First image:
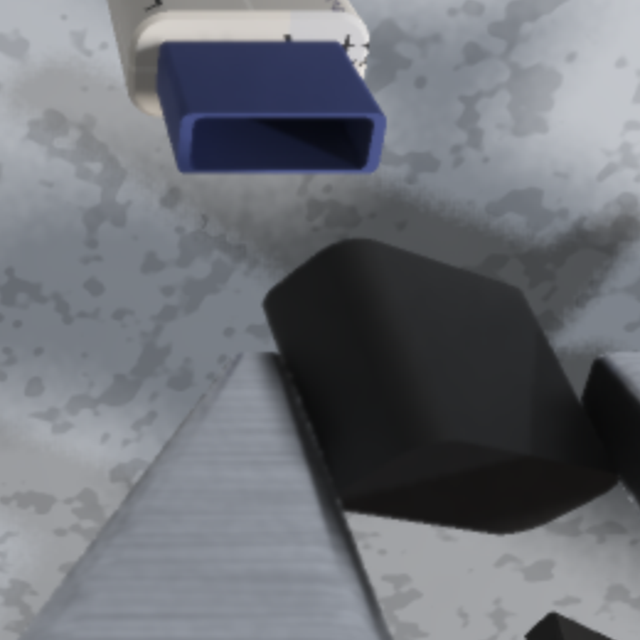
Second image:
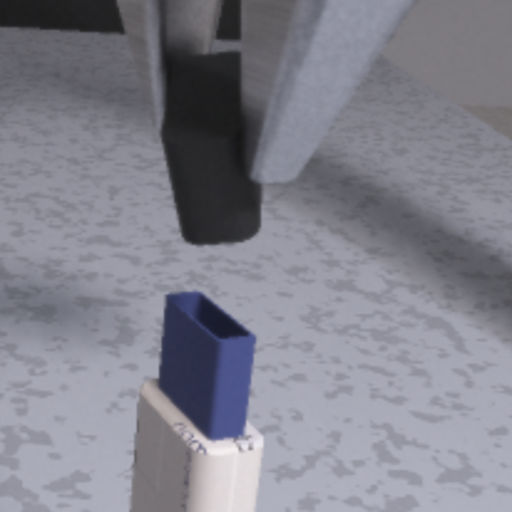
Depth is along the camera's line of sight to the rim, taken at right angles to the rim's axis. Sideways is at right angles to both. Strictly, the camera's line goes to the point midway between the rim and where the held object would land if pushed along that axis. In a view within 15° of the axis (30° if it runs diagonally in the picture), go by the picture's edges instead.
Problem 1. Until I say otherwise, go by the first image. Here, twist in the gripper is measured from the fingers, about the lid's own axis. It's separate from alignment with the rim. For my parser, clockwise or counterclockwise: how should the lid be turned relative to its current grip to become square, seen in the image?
counterclockwise
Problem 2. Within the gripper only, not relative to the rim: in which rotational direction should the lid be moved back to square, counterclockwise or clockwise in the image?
Counterclockwise
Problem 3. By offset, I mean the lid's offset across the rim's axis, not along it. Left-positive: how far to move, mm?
3 mm
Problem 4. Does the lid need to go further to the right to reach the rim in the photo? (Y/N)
N
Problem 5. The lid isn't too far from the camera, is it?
Yes, it is.
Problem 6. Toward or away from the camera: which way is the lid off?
Away from the camera
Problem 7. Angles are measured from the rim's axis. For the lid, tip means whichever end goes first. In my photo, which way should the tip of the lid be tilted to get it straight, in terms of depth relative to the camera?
Away from the camera
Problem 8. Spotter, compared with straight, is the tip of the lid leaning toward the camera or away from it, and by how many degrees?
Toward the camera, 22°
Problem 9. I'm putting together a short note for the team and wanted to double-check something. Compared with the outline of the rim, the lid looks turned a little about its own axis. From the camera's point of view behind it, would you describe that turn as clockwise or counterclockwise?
Clockwise
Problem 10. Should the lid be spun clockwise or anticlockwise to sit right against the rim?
anticlockwise
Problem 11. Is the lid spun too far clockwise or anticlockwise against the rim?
clockwise
